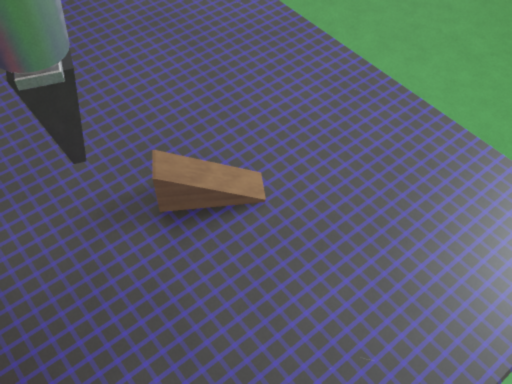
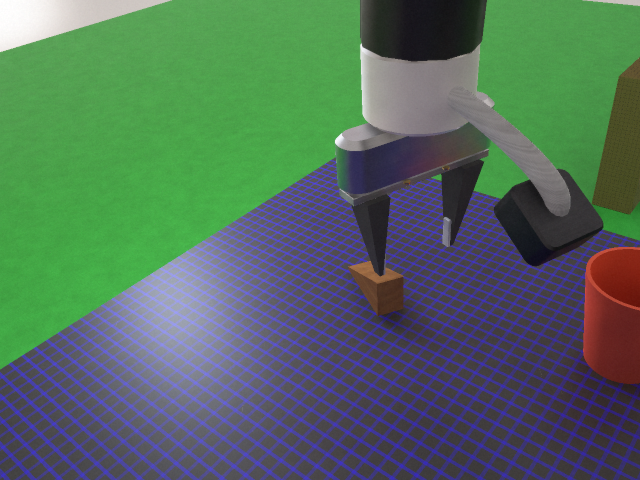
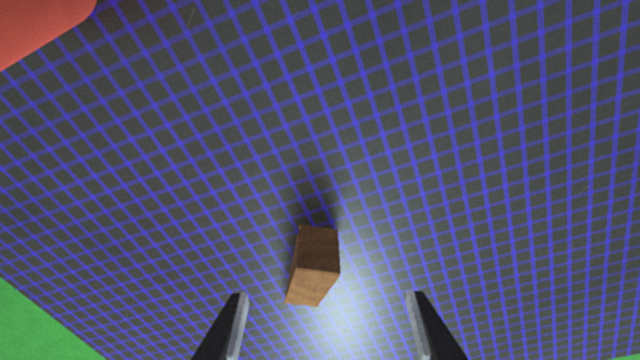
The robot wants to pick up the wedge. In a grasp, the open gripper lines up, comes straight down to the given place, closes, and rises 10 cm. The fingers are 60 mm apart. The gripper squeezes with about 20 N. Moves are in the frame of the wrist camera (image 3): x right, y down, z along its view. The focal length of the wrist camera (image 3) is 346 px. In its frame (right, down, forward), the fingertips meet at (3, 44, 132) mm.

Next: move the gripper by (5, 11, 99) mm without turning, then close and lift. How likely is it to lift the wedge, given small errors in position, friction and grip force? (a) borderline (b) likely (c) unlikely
b

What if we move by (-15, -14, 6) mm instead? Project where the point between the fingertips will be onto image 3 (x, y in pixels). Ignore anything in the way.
(287, 257)

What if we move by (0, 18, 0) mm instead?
(327, 343)

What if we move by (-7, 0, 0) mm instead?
(308, 296)

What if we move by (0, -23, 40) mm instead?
(325, 222)

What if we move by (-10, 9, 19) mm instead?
(303, 303)

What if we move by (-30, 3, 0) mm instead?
(247, 303)

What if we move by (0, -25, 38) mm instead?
(325, 219)
